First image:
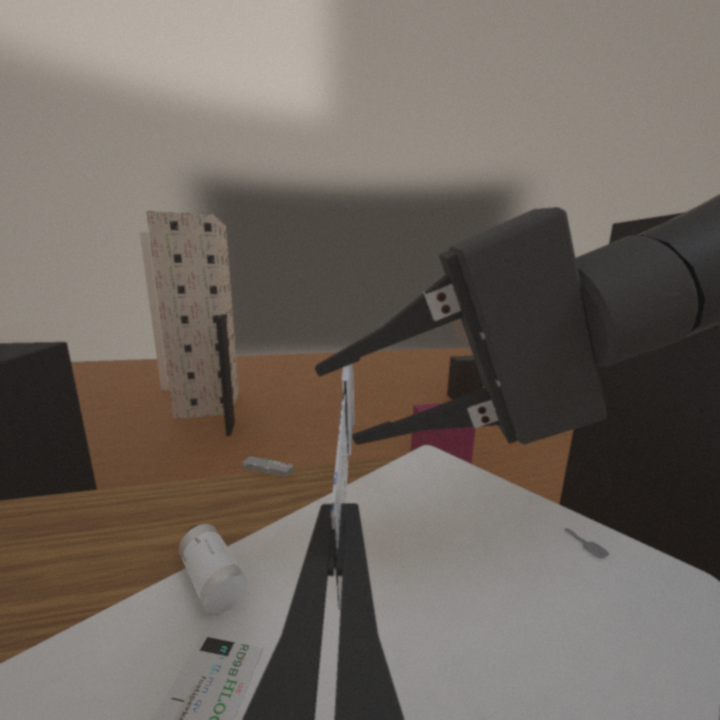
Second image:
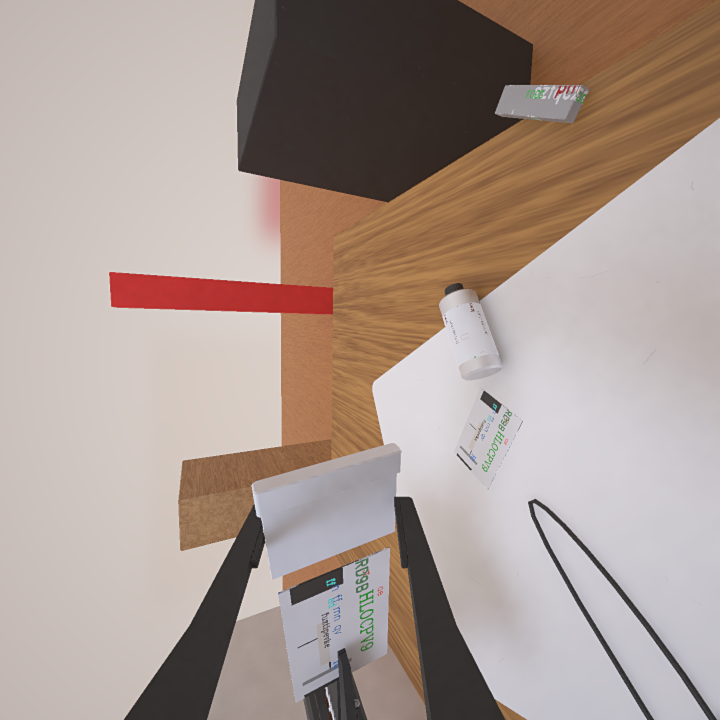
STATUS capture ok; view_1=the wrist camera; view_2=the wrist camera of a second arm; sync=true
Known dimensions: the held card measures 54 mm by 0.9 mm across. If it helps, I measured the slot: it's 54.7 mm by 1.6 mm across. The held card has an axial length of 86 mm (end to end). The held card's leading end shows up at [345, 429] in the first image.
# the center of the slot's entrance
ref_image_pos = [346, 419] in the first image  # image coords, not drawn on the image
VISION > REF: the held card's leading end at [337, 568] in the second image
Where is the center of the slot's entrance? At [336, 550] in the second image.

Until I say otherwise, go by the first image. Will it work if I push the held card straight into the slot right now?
Yes. It's lined up and straight, so push it straight in.
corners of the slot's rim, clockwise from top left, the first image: [343, 382], [346, 382], [349, 452], [346, 452]
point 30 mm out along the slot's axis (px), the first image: [344, 448]
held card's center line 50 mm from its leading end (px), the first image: [341, 491]
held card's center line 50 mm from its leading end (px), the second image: [341, 636]
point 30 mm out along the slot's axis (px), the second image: [338, 595]
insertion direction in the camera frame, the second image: [-0.01, -0.93, -0.37]
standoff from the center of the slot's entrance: 12 mm
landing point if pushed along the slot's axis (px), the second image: [336, 550]
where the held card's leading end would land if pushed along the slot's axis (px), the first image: [346, 419]

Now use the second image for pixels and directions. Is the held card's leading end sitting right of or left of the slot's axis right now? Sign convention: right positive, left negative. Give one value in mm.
0
